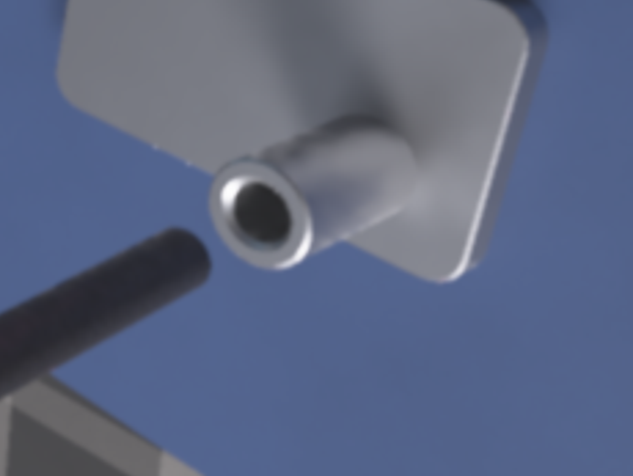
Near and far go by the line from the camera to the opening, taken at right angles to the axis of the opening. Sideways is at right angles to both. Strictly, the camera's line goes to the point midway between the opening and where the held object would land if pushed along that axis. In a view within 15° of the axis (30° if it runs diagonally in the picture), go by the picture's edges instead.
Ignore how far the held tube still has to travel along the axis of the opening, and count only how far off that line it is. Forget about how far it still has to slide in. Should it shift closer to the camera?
No
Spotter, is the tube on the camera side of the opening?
Yes
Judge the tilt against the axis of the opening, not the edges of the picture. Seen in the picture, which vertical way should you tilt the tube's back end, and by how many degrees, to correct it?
Up, 2°
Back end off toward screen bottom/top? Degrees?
Toward screen bottom, 2°
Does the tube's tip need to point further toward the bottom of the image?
Yes
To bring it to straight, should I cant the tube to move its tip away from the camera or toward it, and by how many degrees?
Tip toward the camera, 4°
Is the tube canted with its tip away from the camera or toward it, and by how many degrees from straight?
Tip away from the camera, 4°
